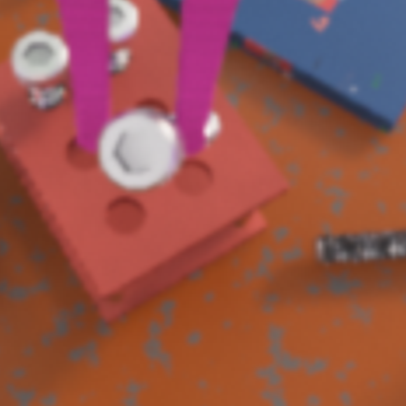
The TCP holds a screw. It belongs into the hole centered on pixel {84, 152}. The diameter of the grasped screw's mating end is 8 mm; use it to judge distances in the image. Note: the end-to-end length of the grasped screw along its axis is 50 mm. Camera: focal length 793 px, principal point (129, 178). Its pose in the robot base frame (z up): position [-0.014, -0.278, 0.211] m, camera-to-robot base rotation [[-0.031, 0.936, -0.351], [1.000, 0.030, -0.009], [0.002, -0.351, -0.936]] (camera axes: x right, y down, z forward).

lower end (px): (200, 126)
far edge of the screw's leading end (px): (198, 108)
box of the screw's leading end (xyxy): [182, 108, 219, 145]
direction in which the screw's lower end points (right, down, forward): [0.28, -0.14, 0.95]
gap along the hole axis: 25 mm
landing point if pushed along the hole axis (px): (191, 169)
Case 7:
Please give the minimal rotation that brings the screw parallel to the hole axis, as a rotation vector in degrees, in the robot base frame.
[-16, -28, 0]
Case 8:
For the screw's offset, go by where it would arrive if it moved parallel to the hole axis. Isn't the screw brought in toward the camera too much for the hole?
Yes
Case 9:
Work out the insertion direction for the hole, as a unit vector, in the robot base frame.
[0.00, 0.00, -1.00]
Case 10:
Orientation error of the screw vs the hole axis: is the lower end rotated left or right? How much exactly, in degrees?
15° right
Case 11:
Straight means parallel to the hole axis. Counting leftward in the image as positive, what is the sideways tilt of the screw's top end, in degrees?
15°
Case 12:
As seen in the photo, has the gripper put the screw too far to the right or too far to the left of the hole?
It has put it too far to the right.
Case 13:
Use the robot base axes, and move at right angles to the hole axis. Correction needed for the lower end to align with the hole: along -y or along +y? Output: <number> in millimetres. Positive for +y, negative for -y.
-26
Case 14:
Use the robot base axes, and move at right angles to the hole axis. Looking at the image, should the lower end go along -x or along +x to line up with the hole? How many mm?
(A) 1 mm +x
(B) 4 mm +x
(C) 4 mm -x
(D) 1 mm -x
C
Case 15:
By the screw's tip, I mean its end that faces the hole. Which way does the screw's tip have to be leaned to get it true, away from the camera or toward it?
Toward
